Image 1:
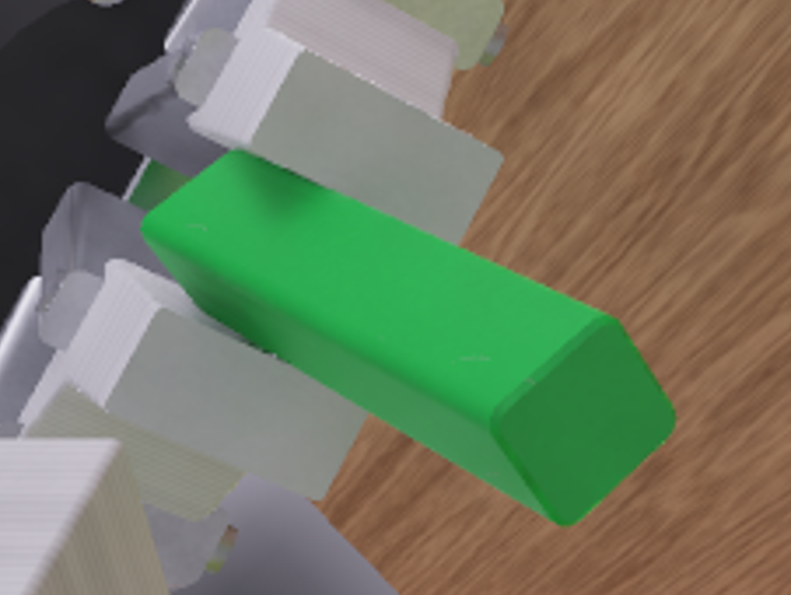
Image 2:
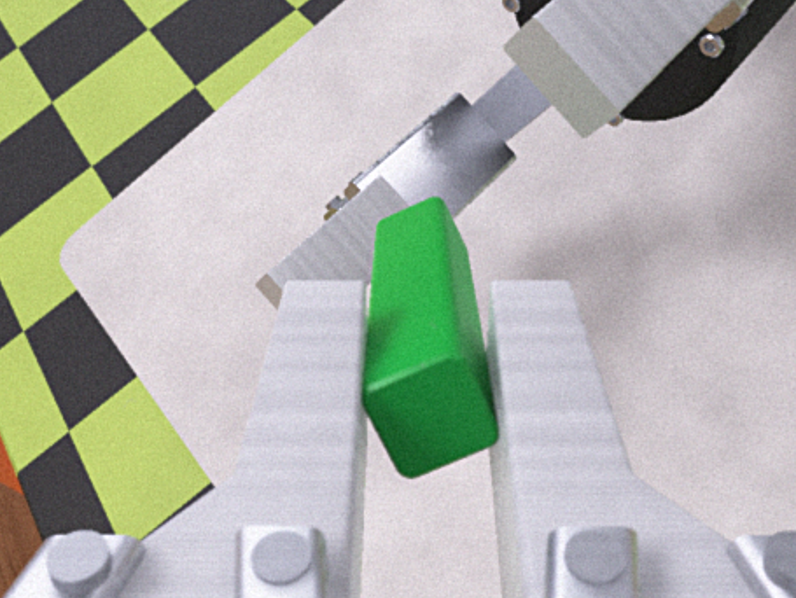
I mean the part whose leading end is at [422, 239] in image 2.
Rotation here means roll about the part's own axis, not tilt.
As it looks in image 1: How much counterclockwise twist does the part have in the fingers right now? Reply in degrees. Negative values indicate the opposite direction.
-25

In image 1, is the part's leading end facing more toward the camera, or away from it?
toward

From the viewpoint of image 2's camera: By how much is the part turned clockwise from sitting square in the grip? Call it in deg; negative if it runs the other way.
-25
